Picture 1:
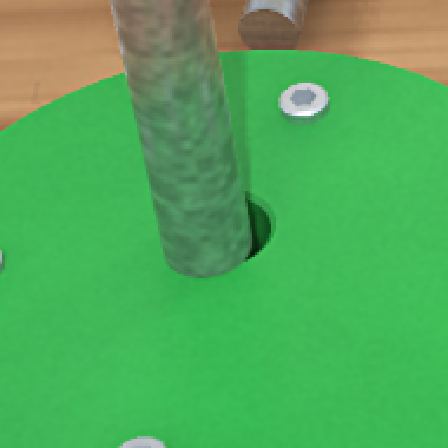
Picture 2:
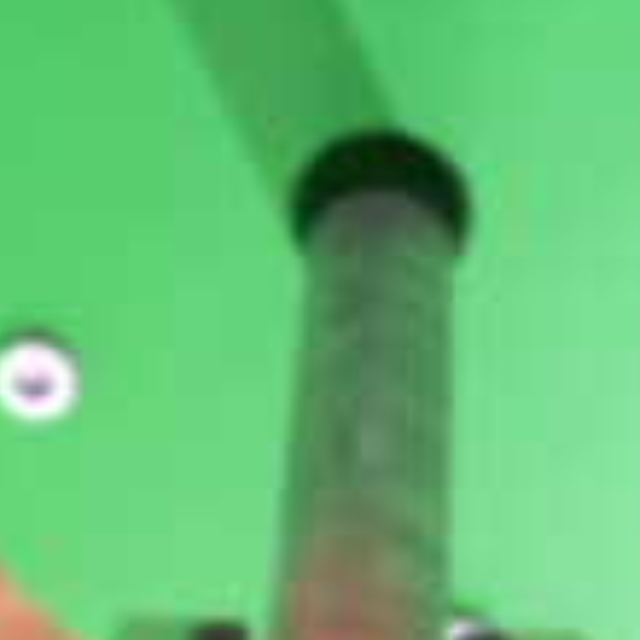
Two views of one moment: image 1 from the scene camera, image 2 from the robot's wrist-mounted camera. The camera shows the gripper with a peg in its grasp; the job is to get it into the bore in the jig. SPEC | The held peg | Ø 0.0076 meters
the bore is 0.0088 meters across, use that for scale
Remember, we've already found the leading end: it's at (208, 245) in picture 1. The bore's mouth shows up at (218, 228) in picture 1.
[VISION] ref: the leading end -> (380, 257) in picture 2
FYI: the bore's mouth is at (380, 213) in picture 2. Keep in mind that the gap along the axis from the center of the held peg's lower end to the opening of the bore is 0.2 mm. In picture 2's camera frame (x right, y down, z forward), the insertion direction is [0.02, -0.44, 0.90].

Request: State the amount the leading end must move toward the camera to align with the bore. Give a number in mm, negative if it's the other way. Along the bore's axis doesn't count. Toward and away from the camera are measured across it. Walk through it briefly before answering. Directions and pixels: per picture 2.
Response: Picture 2: leading end at (380, 257), bore at (380, 213)
Picture 1: leading end at (208, 245), bore at (218, 228)
Let g be the gap along the axis, d the offset away from picture 2's camera, and s the offset to the right in picture 2
s ≈ 0.1 mm
In picture 2 it looks 2.2 mm out along the axis: 0.46 g + 0.89 d = 2.2
In picture 1 it looks -1.3 mm out along the axis: 0.72 g - 0.6 d - 0.35 s = -1.3
Solving: g = 0.2 mm, d = 2.4 mm
Answer: 2.4
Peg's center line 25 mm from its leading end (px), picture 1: (164, 23)
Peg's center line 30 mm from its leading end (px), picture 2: (360, 600)
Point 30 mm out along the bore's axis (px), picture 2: (369, 548)
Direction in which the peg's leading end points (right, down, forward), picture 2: [0.03, -0.44, 0.89]
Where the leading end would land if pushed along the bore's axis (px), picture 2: (380, 255)
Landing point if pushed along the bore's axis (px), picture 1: (208, 247)
